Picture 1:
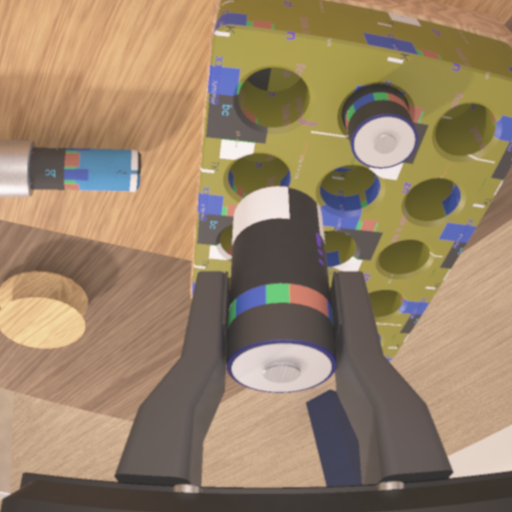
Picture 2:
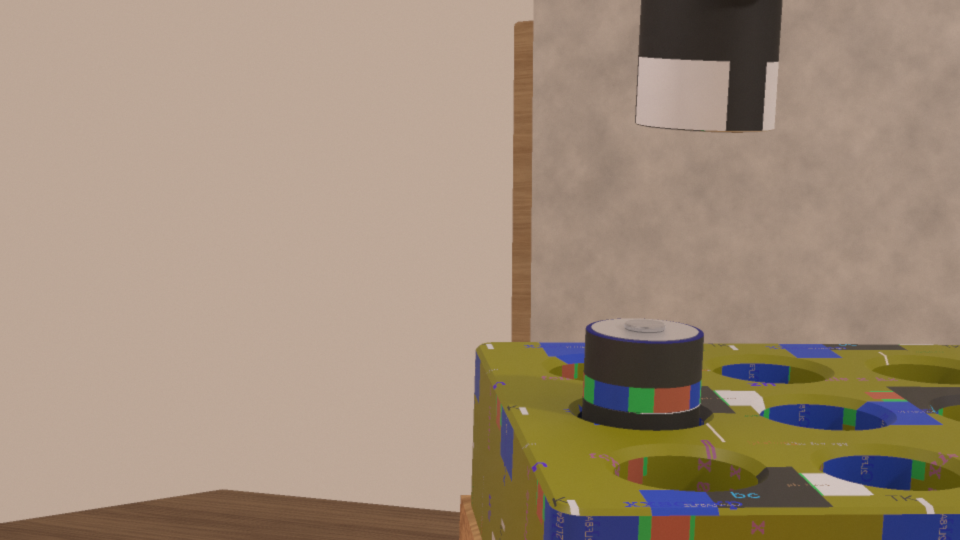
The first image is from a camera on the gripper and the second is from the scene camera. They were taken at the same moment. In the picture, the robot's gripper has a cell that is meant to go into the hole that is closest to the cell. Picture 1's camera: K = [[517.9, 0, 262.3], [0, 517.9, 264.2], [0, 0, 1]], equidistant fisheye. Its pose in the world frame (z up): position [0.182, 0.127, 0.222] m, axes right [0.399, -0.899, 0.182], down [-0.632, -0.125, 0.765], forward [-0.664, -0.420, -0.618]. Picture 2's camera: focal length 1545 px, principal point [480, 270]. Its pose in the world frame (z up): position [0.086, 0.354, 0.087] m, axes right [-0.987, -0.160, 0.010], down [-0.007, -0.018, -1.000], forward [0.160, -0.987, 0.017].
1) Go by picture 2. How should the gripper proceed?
It's lined up and straight, so push it straight in.
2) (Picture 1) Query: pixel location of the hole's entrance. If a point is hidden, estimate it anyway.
[274, 101]
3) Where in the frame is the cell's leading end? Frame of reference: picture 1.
[277, 218]
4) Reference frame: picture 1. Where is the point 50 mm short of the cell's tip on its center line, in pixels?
[281, 370]
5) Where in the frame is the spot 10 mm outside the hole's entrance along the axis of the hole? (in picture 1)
[274, 114]
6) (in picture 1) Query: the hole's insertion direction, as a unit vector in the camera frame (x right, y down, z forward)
[0.00, -0.76, 0.65]
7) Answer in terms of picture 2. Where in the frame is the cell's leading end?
[704, 127]
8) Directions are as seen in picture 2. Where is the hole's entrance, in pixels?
[685, 466]
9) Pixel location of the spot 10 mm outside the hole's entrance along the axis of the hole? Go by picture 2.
[688, 416]
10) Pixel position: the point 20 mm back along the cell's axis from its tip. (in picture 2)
[710, 19]
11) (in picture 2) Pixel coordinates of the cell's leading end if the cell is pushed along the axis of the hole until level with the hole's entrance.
[685, 466]
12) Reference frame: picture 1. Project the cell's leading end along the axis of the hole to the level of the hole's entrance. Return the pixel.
[274, 100]
